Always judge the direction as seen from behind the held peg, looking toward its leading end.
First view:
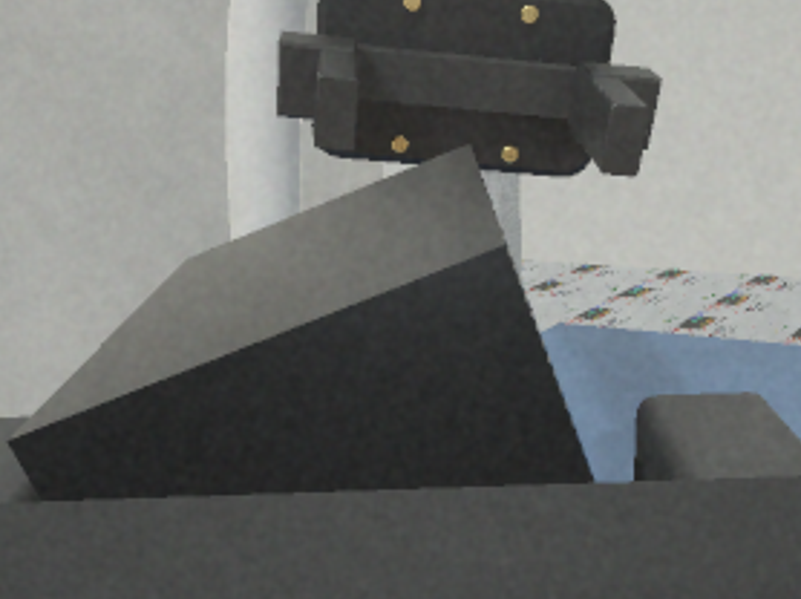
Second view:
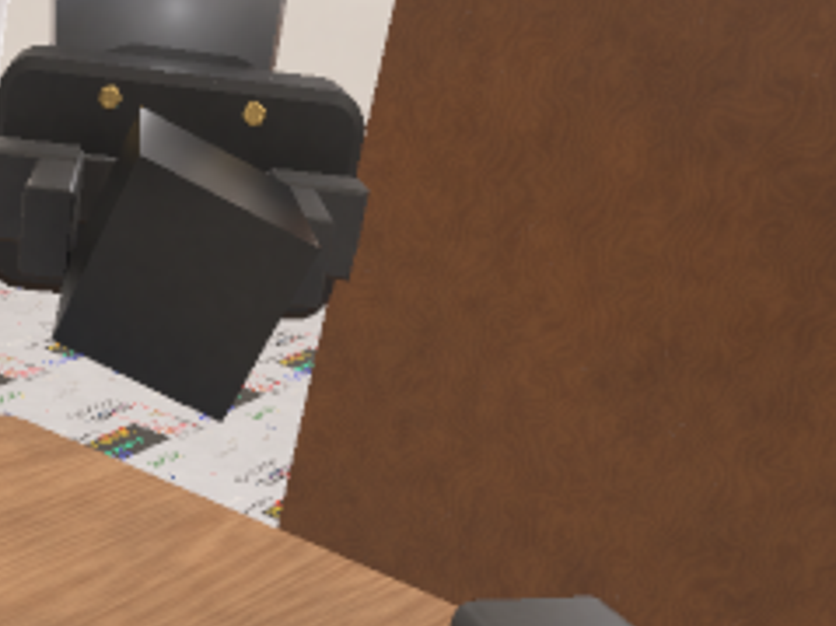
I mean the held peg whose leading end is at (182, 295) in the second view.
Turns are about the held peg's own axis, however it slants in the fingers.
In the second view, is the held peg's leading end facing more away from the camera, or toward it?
toward
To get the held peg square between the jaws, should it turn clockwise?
yes
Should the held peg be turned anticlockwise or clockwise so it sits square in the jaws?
clockwise
